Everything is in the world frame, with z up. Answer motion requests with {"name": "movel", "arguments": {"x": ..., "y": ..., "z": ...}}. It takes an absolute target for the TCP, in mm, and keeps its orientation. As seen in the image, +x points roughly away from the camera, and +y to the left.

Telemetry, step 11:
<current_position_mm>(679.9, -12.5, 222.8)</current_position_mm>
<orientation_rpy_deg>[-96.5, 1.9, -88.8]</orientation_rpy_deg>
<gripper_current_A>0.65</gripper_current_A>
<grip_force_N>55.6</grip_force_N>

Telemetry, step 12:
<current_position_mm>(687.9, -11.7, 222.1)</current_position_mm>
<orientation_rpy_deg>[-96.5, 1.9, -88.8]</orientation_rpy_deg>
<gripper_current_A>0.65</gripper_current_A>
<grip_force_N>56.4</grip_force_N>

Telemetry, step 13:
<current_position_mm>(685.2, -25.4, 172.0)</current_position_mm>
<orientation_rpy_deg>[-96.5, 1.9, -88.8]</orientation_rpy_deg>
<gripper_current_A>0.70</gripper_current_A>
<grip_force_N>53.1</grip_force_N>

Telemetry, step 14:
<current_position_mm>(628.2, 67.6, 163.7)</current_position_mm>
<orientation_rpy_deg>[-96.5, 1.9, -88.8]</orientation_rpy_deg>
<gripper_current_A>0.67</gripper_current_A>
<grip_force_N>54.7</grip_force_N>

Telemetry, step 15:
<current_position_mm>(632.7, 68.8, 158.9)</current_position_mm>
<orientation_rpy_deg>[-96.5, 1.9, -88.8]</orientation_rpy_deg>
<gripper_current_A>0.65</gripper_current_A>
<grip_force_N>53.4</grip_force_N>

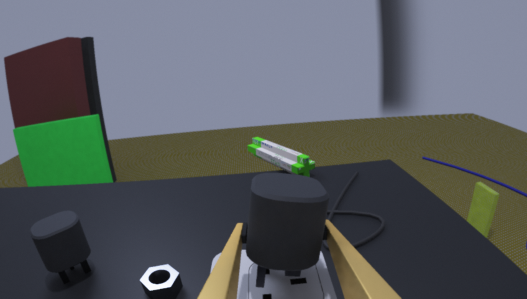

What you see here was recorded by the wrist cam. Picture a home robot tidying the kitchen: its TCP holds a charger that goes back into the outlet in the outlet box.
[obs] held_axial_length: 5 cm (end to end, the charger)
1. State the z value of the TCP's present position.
158.9 mm
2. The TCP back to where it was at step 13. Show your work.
Now at (632.7, 68.8, 158.9)
Move by (52.5, -94.2, 13.1)
x: 632.7 + 52.5 = 685.2
y: 68.8 - 94.2 = -25.4
z: 158.9 + 13.1 = 172.0
=> {"name": "movel", "arguments": {"x": 685.2, "y": -25.4, "z": 172.0}}
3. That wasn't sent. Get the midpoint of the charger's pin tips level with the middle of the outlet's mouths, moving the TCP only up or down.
{"name": "movel", "arguments": {"x": 632.7, "y": 68.8, "z": 155.0}}
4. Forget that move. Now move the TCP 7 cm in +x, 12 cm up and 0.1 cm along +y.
{"name": "movel", "arguments": {"x": 702.7, "y": 69.8, "z": 278.9}}
